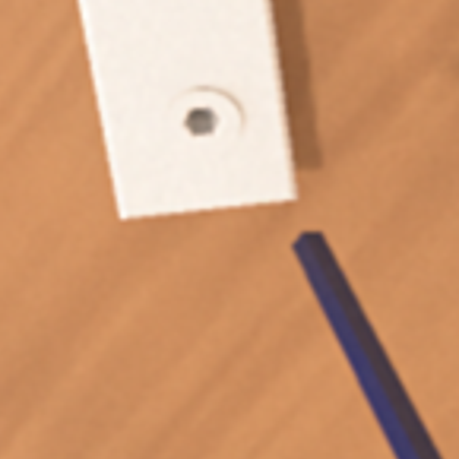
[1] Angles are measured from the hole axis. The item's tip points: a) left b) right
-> a
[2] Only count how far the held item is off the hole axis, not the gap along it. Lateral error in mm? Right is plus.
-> 9 mm
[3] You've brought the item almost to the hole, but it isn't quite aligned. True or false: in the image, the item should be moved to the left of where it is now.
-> True
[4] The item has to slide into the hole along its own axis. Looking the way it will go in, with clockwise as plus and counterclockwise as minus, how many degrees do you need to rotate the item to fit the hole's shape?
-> -13°
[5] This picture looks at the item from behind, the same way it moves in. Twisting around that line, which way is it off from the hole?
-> Clockwise.
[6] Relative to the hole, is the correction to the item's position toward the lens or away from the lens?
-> Away from the lens
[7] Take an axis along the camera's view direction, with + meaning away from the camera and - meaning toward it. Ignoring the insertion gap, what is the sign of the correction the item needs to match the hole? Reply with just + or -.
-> +
